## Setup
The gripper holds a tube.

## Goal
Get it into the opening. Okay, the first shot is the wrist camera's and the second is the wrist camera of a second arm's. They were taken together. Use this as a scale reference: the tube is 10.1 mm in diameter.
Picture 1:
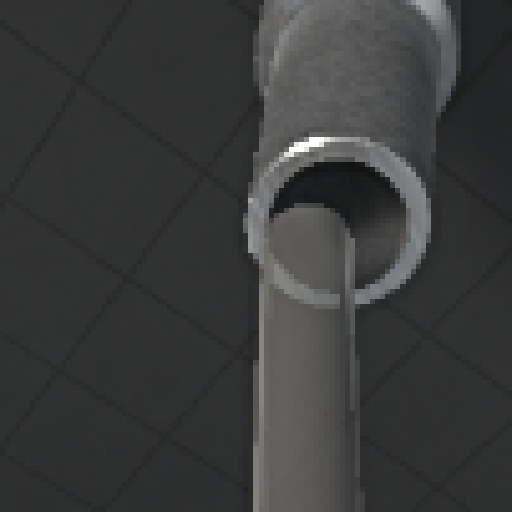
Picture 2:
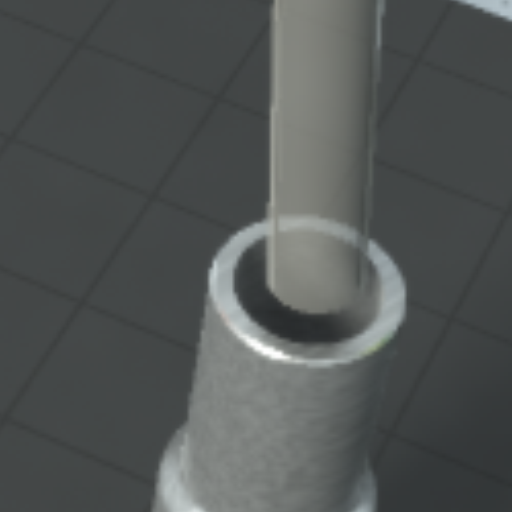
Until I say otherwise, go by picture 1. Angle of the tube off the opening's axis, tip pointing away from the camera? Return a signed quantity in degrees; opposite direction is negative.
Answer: 6
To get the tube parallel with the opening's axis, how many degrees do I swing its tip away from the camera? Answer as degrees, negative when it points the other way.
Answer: -6
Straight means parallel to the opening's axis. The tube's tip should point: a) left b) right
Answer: b
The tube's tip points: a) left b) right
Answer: a
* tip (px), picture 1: (306, 249)
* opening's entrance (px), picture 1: (337, 228)
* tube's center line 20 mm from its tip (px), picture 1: (306, 348)
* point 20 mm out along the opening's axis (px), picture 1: (324, 340)
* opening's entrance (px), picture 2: (308, 286)
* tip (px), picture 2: (316, 277)
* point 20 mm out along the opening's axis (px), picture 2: (335, 153)
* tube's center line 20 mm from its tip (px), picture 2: (322, 132)
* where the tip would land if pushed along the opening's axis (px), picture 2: (310, 309)
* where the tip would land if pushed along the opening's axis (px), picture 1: (309, 223)
